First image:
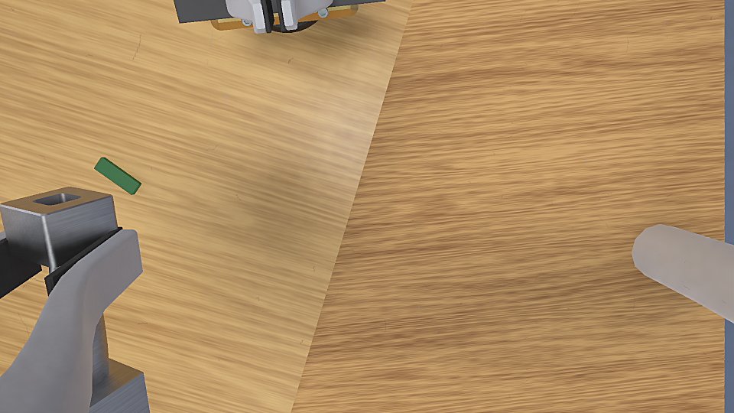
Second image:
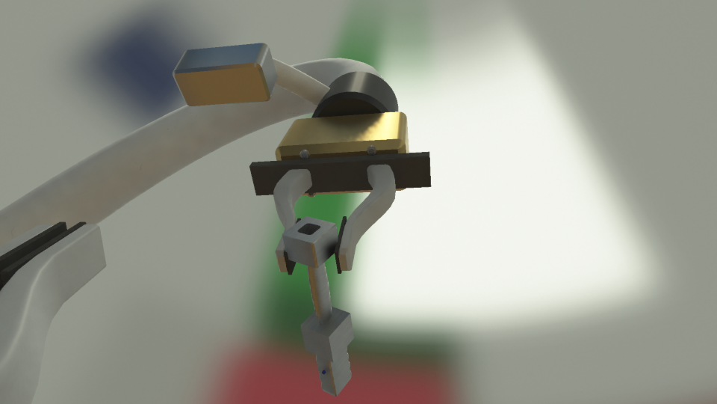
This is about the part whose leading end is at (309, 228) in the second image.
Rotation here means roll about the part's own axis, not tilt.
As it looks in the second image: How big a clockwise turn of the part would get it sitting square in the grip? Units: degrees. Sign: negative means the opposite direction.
-27
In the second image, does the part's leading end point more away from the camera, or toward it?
toward
